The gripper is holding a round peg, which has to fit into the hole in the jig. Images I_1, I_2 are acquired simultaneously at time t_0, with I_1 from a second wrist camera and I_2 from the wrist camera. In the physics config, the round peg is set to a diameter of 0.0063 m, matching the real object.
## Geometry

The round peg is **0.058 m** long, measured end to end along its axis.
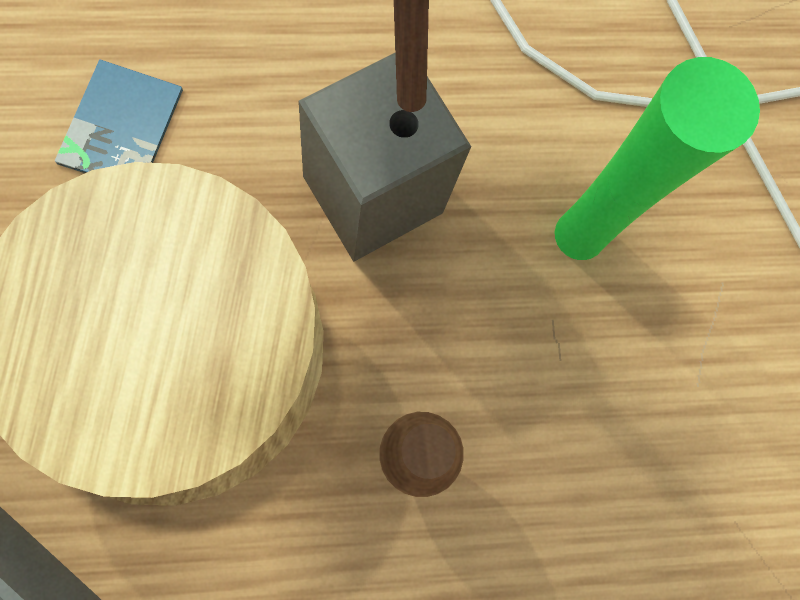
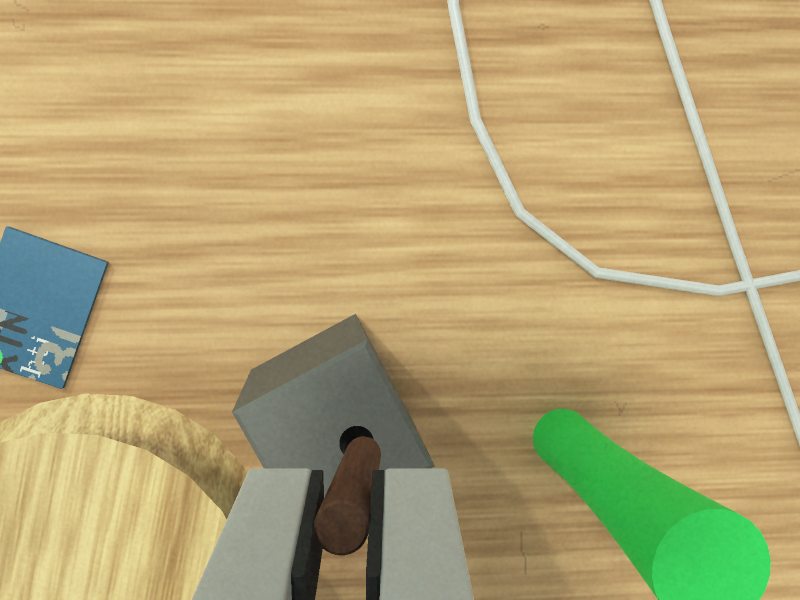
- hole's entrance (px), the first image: (403, 123)
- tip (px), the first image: (411, 99)
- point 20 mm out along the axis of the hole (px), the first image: (412, 83)
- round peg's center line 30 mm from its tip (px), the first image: (411, 11)
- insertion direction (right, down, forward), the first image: [-0.09, 0.21, 0.97]
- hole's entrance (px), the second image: (356, 442)
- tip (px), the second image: (363, 453)
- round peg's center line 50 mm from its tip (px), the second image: (345, 513)
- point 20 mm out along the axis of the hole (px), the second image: (362, 472)
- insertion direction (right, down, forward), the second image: [-0.09, -0.09, 0.99]
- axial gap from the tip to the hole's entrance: 11 mm
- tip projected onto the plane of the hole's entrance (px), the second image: (360, 439)
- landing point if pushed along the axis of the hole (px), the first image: (406, 120)
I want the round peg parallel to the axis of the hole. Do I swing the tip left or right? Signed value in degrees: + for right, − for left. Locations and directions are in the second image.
-5
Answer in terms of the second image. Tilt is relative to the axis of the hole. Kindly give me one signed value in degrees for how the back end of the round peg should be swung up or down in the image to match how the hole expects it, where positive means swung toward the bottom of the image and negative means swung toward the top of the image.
+7°
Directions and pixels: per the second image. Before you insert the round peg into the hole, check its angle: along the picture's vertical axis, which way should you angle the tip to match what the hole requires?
Up
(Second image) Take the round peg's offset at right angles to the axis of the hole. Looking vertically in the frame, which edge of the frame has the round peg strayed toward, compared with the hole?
The top edge
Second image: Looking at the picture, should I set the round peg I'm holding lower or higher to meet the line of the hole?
lower
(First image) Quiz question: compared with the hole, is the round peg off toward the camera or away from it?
Away from it
